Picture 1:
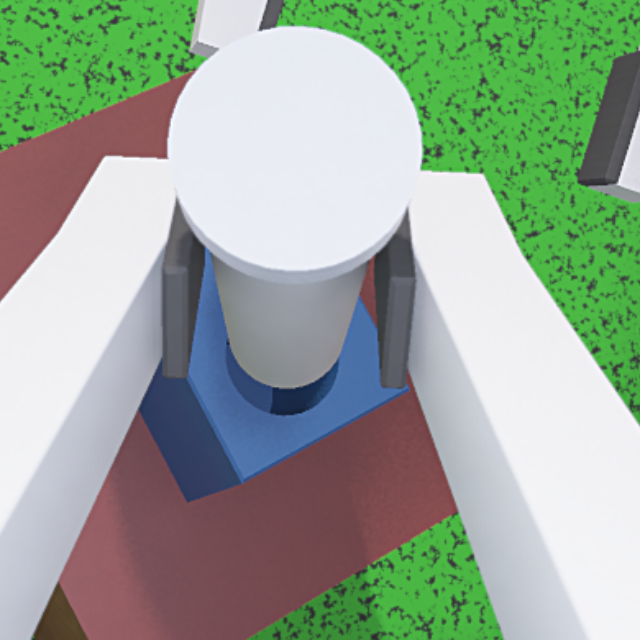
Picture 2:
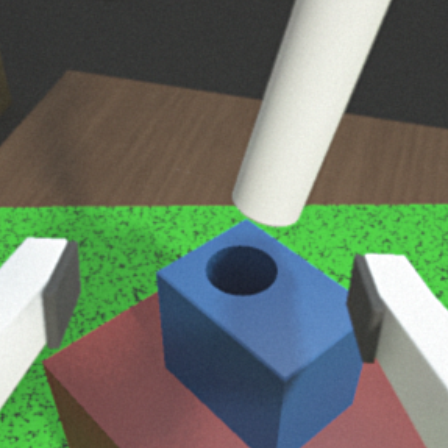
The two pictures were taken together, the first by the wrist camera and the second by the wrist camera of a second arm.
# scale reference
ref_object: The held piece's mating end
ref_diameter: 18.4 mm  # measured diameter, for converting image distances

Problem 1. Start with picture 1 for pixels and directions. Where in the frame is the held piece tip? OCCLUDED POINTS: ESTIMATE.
[286, 331]

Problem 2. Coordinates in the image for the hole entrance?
[282, 356]

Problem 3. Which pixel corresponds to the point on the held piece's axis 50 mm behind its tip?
[289, 262]

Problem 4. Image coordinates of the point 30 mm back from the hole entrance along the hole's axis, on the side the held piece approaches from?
[337, 322]

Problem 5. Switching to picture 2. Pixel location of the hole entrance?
[241, 269]

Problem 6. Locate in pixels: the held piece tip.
[264, 207]

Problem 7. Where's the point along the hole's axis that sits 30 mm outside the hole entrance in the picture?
[244, 183]

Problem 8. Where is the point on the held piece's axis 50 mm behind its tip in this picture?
[336, 15]

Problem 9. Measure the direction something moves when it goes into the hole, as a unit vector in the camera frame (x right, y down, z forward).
[0.00, 0.67, 0.74]

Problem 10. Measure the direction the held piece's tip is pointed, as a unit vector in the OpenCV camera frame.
[-0.26, 0.71, 0.65]

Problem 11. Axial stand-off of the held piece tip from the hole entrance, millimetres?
21.6 mm

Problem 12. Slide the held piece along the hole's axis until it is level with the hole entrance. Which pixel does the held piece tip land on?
[260, 266]

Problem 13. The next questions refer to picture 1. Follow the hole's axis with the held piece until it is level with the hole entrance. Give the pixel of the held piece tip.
[251, 355]

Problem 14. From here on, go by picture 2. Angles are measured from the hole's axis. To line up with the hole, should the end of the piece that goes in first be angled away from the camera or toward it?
away

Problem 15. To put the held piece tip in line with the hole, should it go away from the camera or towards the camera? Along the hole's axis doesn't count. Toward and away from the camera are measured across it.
towards

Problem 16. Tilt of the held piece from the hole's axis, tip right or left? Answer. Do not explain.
left

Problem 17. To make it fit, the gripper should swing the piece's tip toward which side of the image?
Right
